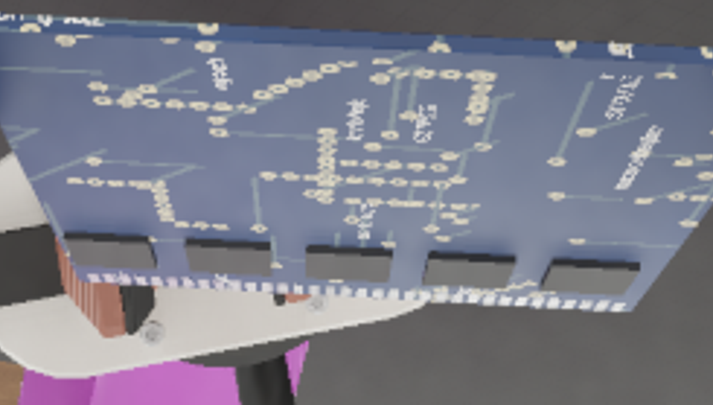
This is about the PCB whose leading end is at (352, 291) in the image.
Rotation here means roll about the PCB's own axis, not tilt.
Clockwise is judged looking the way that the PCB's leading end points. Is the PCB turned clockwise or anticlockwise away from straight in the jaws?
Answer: anticlockwise

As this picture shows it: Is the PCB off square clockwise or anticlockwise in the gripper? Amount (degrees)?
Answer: 2 degrees anticlockwise

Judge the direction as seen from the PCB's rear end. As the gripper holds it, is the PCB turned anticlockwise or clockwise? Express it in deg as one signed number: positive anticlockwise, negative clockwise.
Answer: 2

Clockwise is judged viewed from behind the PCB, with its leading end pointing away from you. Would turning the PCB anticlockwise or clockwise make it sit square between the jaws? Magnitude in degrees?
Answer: 2 degrees clockwise
